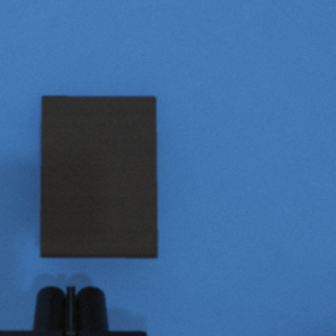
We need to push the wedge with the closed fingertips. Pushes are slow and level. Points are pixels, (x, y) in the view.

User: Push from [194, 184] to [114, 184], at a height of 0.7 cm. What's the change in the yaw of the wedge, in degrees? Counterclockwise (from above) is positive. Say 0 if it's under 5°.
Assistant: 0
